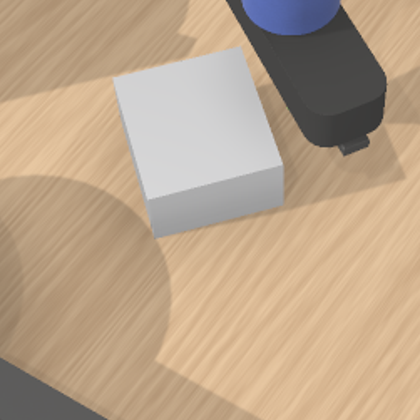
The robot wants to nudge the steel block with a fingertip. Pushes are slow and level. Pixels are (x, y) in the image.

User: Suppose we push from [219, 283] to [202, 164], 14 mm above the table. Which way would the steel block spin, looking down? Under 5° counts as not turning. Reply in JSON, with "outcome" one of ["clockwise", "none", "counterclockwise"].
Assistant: {"outcome": "none"}

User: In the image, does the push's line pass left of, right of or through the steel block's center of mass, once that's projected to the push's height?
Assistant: Through it

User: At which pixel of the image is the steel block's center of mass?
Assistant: [198, 141]

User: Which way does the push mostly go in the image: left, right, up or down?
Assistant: up
